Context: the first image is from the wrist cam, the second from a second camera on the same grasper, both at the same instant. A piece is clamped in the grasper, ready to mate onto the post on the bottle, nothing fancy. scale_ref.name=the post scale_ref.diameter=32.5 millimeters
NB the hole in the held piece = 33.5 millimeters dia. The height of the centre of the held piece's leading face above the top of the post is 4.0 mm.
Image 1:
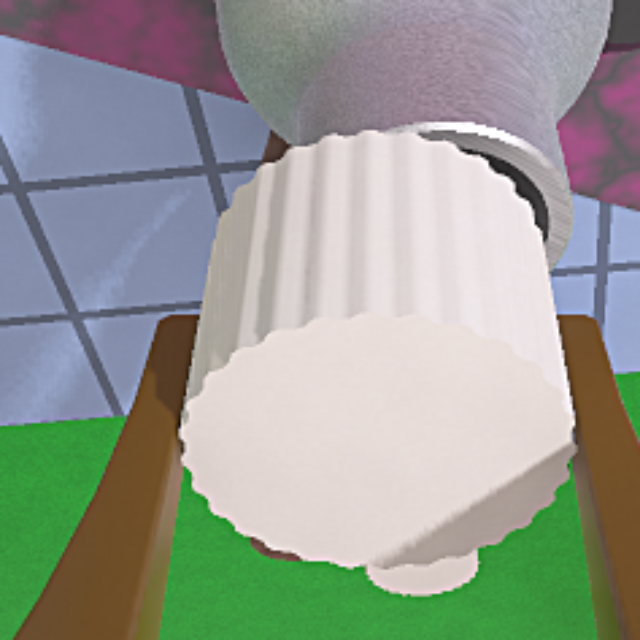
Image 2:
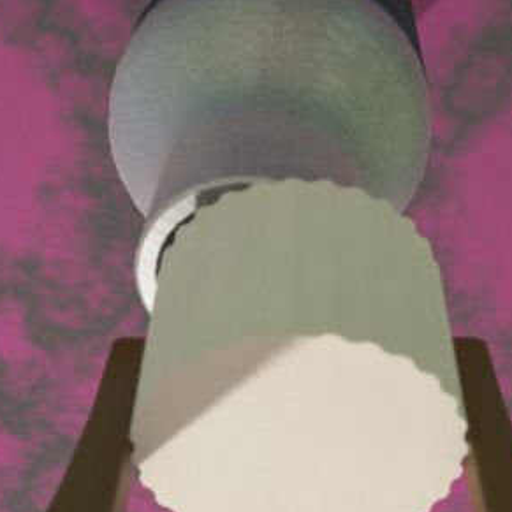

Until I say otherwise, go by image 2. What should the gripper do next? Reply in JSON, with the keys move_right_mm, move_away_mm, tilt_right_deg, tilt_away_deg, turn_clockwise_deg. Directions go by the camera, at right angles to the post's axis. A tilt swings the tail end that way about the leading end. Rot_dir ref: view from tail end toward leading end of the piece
{"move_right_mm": -6.5, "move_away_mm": 1.5, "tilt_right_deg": -2, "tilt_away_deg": -5, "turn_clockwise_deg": 0}
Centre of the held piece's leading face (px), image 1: (378, 266)
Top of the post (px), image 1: (434, 234)
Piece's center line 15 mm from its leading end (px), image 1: (378, 364)
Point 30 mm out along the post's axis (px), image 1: (455, 456)
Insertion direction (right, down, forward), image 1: [-0.03, -0.70, 0.71]
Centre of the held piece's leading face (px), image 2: (299, 294)
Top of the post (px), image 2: (251, 281)
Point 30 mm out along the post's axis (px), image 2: (232, 439)
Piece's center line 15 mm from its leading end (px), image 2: (299, 377)
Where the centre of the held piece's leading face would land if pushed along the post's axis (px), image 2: (299, 276)
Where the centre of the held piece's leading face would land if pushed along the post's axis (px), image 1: (377, 241)

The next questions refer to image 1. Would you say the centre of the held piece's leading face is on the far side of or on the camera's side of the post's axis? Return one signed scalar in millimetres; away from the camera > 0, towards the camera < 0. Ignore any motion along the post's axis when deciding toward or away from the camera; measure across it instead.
0

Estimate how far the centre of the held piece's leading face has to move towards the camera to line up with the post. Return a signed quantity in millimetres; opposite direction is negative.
0
